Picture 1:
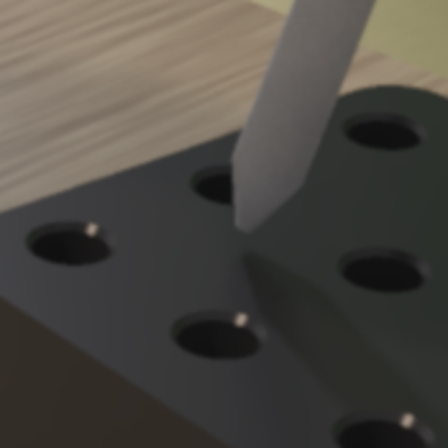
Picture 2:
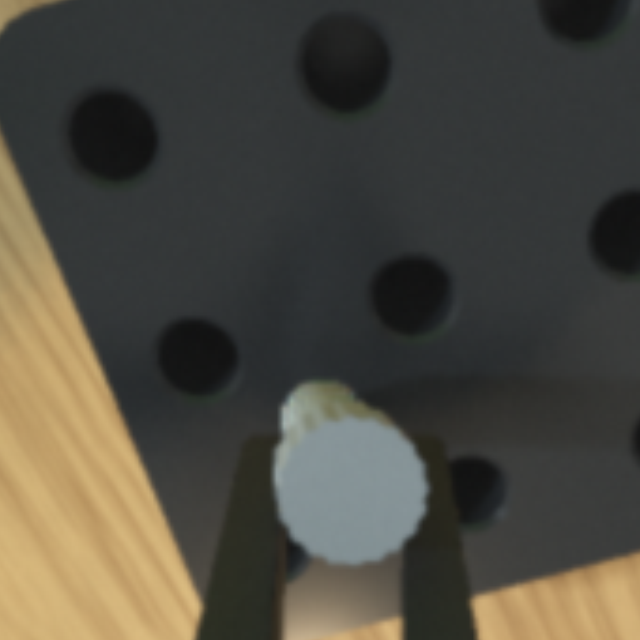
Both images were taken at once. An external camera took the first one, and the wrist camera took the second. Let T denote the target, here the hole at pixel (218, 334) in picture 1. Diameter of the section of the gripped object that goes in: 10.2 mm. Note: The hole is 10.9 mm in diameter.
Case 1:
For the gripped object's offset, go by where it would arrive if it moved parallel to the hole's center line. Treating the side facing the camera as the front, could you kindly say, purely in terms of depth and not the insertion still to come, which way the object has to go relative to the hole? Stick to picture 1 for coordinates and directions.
Toward the front

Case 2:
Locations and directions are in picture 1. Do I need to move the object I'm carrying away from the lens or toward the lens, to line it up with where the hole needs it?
I need to move it toward the lens.

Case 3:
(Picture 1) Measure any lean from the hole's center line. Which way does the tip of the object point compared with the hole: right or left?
Left

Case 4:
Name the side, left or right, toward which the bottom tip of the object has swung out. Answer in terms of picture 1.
left

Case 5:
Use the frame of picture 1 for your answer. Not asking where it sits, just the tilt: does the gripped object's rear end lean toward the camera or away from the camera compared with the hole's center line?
Away

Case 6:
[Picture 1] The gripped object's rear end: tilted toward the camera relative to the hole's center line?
No

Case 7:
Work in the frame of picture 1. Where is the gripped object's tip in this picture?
x=244, y=227

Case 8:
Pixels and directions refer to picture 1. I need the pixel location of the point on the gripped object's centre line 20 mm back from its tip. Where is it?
x=295, y=100

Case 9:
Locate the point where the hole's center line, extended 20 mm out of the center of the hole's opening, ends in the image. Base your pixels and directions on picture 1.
x=229, y=199

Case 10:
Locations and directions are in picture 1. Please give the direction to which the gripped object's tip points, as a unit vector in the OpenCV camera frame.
[-0.30, 0.86, 0.42]

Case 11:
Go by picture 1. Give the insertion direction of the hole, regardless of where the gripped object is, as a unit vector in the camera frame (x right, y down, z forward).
[-0.03, 0.88, 0.47]

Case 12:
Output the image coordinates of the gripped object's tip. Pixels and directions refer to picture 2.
x=319, y=411

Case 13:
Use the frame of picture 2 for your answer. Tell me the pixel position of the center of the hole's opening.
x=469, y=494

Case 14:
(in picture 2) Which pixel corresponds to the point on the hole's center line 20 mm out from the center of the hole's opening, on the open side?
x=485, y=563

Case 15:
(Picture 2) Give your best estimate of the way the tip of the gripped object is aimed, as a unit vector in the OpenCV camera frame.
[-0.13, -0.17, 0.98]

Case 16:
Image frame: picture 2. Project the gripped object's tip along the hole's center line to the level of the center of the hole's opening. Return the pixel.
x=319, y=404

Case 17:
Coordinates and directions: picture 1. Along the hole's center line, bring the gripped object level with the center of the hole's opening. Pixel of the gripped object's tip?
x=243, y=243
